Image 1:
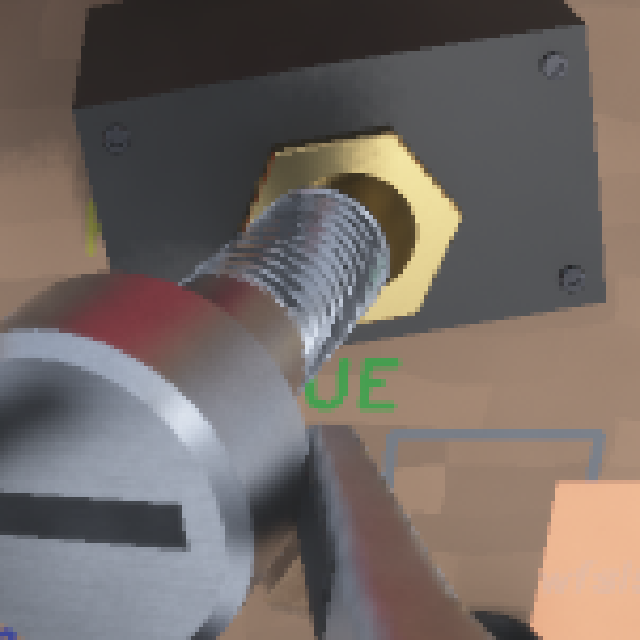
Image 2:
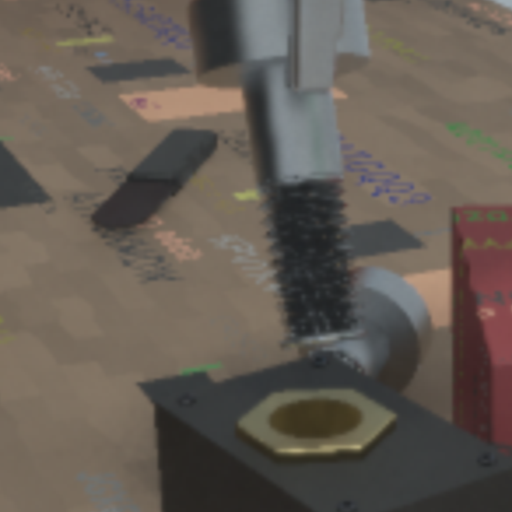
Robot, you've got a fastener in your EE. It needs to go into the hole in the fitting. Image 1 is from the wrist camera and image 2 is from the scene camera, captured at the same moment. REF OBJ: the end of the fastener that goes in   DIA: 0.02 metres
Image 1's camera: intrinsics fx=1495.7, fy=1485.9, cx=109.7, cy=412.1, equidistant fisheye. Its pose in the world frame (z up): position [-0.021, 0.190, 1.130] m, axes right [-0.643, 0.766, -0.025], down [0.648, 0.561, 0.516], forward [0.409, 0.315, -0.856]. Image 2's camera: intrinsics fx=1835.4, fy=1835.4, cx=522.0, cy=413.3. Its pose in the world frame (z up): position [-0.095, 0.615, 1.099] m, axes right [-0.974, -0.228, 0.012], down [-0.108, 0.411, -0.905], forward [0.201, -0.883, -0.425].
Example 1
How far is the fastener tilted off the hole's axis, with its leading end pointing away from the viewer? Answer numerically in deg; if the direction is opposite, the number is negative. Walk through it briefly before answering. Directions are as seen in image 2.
If it were straight, the fastener would be seen about 67° from end-on
It's seen about 91° from end-on
Its tail end leans 91 - 67 = 24° away from the viewer, so its leading end points toward the viewer
=> -24
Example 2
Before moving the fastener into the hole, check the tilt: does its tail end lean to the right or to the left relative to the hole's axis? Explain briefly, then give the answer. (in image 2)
Leading end at x=323, y=343
50 mm back along its center line: x=290, y=115
If it were straight, that would be at x=314, y=120
The difference has a component of 24.5 px to the left
At about 4.74 px/mm, that's 24.5 / 4.74 = 5.2 mm
Its tail end leans asin(5.2 / 50) = 6° that way, so its leading end points to the right
=> Left
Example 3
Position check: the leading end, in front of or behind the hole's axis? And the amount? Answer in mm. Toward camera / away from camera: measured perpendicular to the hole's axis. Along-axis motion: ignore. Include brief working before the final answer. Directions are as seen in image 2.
Image 2: leading end at x=323, y=343, hole at x=315, y=418
Image 1: leading end at x=324, y=251, hole at x=348, y=236
Let g be the gap along the axis, d the offset away from image 2's camera, and s the offset to the right in image 2
s ≈ 2.2 mm
In image 2 it looks 16.3 mm out along the axis: 0.9 g + 0.43 d = 16.3
In image 1 it looks -3.8 mm across the axis (right is positive): -0.78 d + 0.63 s = -3.8
Solving: g = 14.9 mm, d = 6.6 mm
=> Behind, 6.6 mm
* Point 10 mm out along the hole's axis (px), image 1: x=356, y=264
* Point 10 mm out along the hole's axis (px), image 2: x=314, y=376
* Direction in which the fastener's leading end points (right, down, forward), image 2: [0.14, 0.99, 0.03]
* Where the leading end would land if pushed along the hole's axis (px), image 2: x=325, y=405
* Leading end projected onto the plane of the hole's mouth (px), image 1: x=314, y=209
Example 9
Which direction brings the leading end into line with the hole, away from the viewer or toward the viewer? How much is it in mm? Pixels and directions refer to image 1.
Away, 5.7 mm
